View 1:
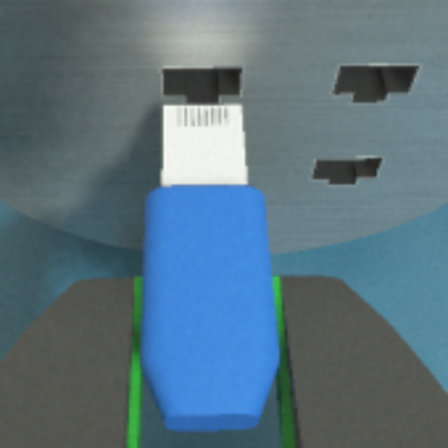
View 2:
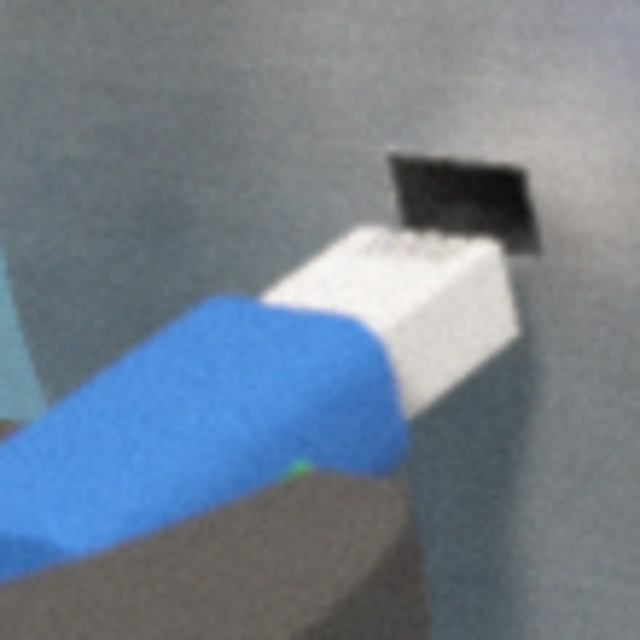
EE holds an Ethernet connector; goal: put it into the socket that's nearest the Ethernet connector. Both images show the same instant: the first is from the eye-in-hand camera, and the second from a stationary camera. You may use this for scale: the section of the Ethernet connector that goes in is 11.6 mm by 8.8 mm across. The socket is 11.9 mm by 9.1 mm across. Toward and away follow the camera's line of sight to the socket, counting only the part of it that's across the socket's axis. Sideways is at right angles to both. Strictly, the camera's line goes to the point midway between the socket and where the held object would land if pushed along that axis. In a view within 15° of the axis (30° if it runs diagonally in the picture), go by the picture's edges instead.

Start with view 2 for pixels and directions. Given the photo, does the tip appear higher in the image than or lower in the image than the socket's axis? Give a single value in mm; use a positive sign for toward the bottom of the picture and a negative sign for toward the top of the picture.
+3.1

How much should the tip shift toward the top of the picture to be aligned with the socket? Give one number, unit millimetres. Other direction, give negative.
+3.1

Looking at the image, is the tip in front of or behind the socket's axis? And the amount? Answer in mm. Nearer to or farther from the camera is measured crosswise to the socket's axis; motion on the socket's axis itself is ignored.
2.1 mm behind

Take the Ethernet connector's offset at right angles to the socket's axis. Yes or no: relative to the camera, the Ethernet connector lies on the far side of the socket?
Yes

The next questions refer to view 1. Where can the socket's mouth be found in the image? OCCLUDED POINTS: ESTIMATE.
(202, 82)

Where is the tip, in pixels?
(202, 117)

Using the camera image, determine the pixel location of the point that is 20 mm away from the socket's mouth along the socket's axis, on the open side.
(205, 198)

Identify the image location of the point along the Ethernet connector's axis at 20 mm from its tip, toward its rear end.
(205, 236)

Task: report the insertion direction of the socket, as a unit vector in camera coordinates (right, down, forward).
[-0.01, -0.78, 0.63]

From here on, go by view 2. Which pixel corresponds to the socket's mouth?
(465, 204)

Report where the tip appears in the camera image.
(441, 278)

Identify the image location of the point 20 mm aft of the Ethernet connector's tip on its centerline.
(258, 414)

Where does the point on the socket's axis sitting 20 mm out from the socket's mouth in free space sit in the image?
(284, 336)

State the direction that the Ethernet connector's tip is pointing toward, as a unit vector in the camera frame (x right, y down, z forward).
[0.51, -0.39, 0.76]

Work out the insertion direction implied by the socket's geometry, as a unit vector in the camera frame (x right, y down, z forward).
[0.52, -0.40, 0.76]

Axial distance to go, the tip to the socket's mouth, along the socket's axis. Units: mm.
3.9 mm

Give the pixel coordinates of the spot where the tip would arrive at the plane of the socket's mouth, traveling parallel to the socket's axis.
(475, 253)

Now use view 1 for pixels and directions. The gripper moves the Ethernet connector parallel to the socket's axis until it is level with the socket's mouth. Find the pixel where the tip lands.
(201, 96)

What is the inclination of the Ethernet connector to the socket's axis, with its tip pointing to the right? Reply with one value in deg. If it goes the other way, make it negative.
0

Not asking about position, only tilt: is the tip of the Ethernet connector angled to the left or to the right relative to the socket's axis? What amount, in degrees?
0°
